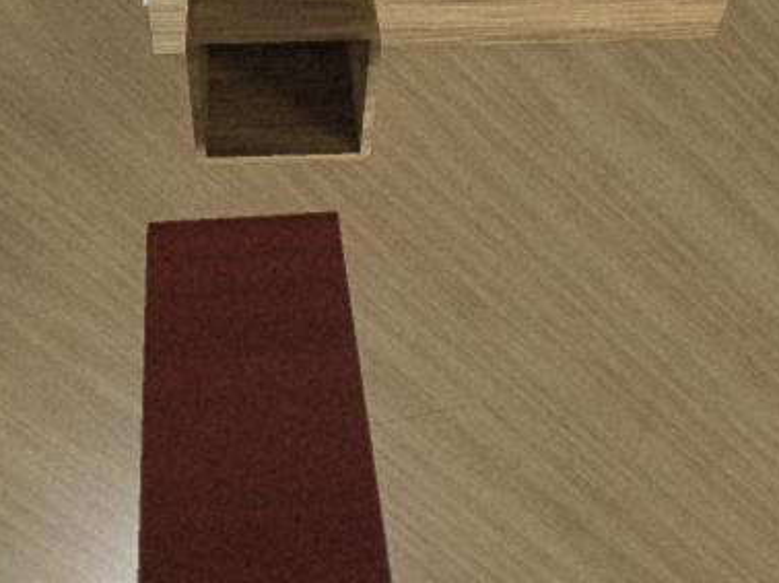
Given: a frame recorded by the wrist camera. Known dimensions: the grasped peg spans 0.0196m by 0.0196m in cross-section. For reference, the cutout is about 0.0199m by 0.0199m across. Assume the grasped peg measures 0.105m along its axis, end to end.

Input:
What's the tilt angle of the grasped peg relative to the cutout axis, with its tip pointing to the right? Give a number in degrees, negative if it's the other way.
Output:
-2.2
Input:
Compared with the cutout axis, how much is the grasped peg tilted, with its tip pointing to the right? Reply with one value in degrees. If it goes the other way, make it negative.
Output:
-2.2
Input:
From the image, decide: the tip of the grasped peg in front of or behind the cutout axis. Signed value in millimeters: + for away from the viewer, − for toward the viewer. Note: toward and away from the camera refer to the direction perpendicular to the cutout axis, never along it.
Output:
5.6
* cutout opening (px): (283, 102)
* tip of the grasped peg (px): (244, 266)
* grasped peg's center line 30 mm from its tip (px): (261, 550)
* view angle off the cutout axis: 46.2°
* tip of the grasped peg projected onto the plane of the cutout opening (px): (242, 134)
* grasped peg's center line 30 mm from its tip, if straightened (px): (248, 551)
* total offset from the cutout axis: 7.6 mm
